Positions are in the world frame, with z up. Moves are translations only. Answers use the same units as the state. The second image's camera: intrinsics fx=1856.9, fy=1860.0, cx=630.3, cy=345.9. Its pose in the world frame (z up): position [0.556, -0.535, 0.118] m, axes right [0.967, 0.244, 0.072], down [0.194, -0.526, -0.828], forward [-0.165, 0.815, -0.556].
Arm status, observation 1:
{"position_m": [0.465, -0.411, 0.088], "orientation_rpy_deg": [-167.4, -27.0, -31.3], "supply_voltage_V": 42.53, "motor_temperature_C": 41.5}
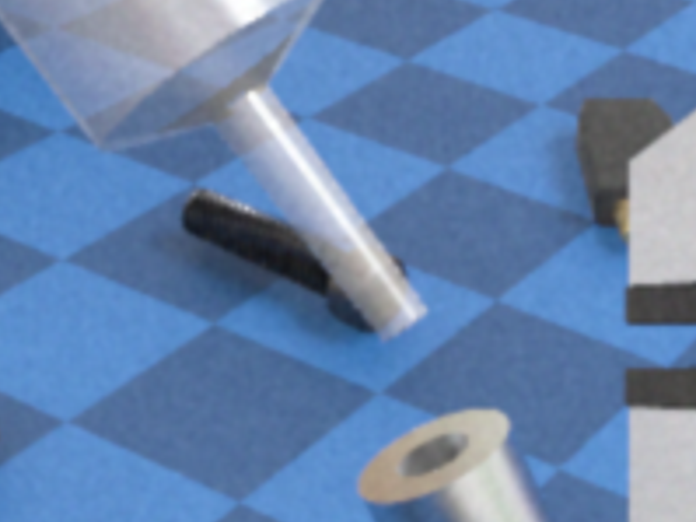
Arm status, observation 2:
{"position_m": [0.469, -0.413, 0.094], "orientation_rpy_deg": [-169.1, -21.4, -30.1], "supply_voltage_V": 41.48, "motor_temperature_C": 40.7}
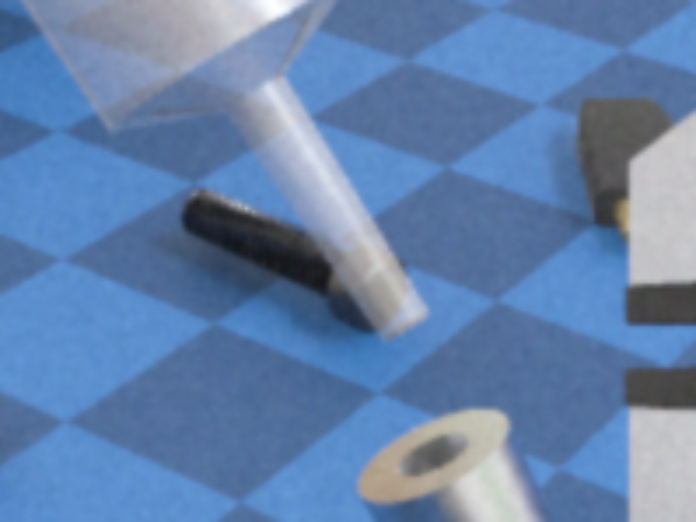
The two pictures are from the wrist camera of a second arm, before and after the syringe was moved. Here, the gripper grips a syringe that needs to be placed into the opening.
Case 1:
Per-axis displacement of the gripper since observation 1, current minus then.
[0.004, -0.002, 0.006]
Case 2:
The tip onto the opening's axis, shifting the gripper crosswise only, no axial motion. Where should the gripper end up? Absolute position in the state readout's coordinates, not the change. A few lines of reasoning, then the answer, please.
Now at [0.469, -0.413, 0.094]
Move by [-0.003, 0.001, -0.002]
x: 0.469 - 0.003 = 0.466
y: -0.413 + 0.001 = -0.412
z: 0.094 - 0.002 = 0.092
Answer: [0.466, -0.412, 0.092]
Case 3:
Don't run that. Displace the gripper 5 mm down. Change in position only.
[0.000, 0.000, -0.005]
